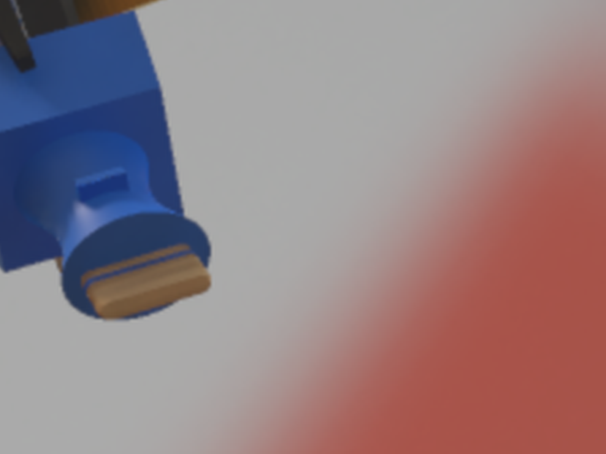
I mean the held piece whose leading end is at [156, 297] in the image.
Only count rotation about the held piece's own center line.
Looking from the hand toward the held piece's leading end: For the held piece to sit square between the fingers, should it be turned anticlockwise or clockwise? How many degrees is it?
6° clockwise
